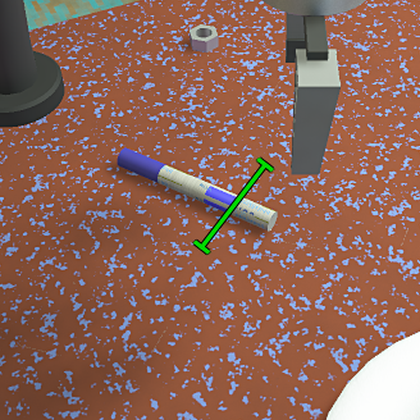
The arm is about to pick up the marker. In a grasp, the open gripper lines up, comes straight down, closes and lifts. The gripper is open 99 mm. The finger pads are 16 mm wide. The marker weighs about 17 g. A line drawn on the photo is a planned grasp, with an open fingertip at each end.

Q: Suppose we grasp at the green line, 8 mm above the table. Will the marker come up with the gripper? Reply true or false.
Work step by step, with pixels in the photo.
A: Open fingertips: [201, 247] and [265, 164]
Way in: clear.
The fingers overlap it by 8 mm from their tips.
Width at the pads: 15 mm
Once gripped, the pads press on it about 5° from head-on.
Weight: about 17 g
Center of mass: [194, 187], 37 mm horizontally from the middle of where it's gripped
The pads can hold that.
Answer: true
